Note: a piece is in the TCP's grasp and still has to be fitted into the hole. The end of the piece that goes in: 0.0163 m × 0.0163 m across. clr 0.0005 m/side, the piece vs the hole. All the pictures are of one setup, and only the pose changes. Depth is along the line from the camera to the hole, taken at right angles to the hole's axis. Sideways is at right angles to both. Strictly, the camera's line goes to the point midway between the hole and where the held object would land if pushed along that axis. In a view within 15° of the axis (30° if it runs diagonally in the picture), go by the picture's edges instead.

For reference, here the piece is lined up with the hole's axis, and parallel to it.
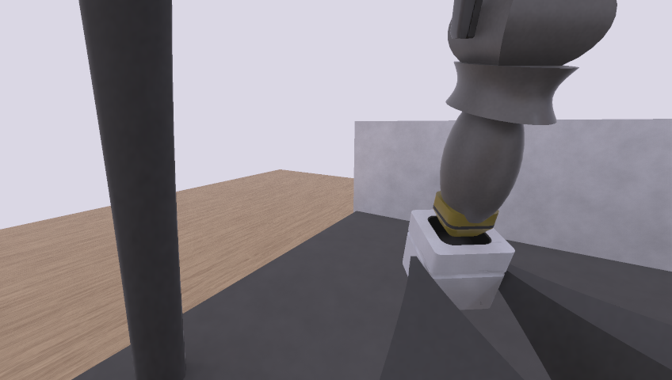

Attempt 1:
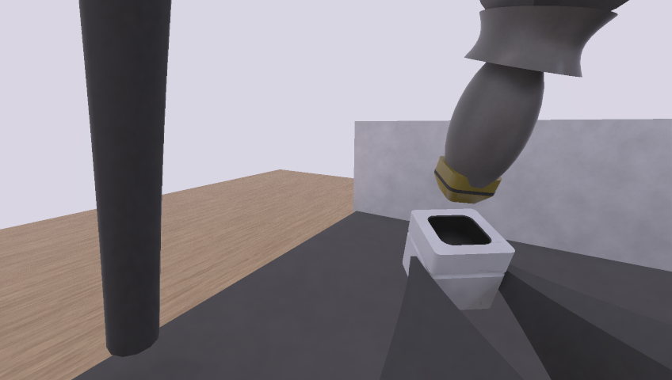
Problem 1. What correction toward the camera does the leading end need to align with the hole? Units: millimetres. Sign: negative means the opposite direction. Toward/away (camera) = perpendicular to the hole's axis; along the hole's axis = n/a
3

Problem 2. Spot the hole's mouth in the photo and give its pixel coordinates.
(457, 228)

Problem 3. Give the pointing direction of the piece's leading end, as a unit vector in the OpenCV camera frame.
[-0.12, 0.84, 0.52]

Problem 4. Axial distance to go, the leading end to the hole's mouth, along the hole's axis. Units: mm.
12 mm

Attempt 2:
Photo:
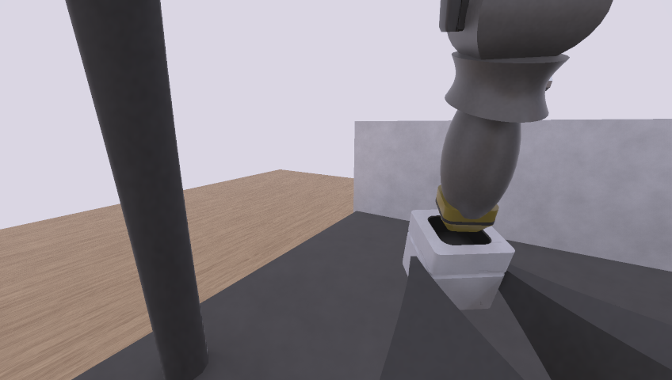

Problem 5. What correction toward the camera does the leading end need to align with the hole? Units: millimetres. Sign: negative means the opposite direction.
0

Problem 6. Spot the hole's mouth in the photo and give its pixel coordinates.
(457, 228)

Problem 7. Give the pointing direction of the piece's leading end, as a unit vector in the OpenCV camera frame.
[0.06, 0.85, 0.53]

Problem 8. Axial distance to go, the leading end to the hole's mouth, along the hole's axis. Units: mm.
3 mm
